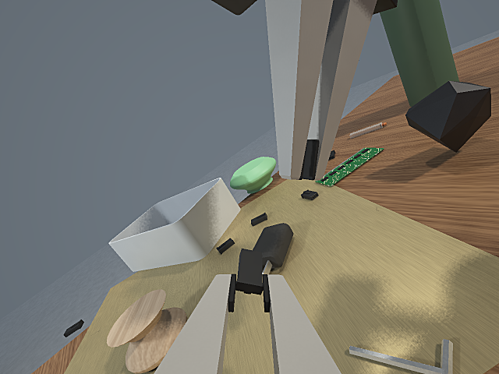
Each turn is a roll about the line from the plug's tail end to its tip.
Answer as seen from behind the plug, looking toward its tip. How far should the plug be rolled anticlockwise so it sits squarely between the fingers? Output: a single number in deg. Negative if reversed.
13
